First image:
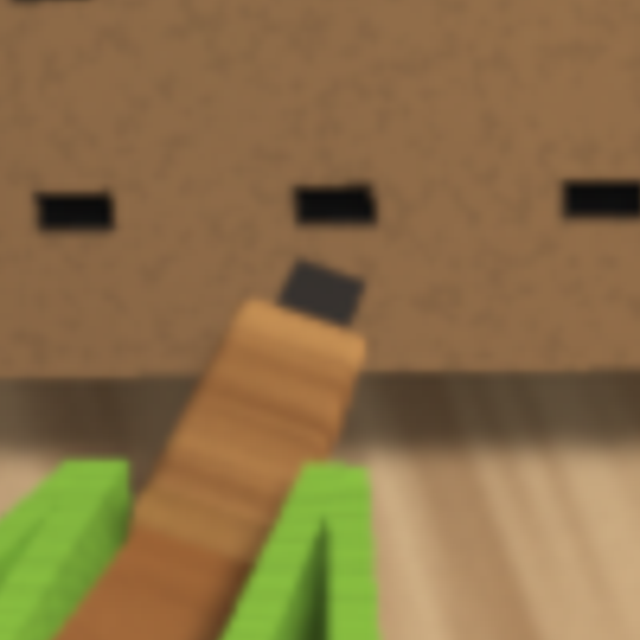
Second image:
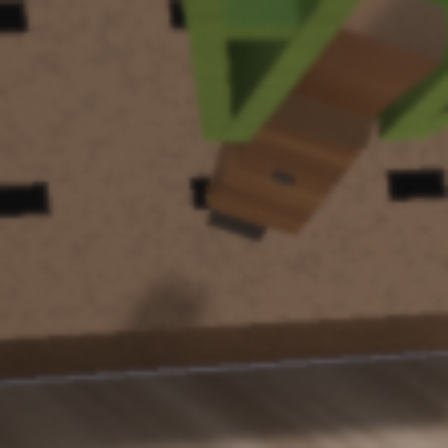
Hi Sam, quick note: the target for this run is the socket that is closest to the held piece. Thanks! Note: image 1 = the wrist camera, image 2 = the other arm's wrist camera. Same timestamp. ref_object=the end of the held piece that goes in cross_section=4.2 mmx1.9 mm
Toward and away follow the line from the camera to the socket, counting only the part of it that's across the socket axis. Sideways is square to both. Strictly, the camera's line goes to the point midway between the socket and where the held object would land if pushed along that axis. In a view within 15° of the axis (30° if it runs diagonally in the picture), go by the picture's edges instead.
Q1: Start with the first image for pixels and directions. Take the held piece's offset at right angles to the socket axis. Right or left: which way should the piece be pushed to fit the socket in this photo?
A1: It should be pushed to the left.

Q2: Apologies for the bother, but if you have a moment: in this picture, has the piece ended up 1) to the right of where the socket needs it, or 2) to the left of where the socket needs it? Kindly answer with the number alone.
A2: 1

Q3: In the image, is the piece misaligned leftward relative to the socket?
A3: No

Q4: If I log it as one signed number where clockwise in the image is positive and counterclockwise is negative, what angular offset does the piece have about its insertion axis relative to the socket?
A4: 21°

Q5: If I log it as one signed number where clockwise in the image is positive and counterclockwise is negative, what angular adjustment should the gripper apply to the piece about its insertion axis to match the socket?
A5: -21°

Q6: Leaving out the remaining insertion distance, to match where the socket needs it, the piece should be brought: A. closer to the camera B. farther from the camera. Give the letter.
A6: A

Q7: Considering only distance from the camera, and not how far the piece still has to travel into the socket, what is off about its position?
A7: It is too far from the camera

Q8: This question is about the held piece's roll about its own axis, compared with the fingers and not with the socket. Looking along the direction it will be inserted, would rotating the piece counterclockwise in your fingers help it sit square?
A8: Yes

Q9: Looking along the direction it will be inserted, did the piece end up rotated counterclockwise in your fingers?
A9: No

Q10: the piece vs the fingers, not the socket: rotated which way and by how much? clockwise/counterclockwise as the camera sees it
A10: clockwise, 20°
